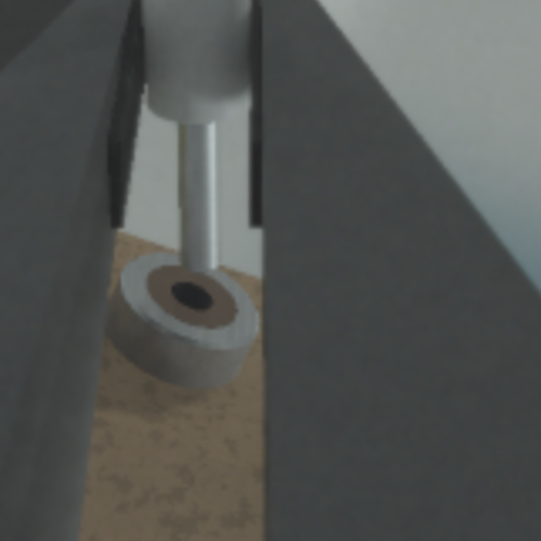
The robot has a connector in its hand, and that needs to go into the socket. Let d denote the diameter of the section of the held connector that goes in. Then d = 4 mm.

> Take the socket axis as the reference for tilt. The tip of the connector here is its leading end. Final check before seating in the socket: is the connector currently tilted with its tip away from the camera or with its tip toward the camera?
It is tilted with its tip 5° away from the camera.
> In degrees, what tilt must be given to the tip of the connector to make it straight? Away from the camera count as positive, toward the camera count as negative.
-5°
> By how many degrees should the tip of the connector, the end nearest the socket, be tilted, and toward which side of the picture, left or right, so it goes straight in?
21° to the left
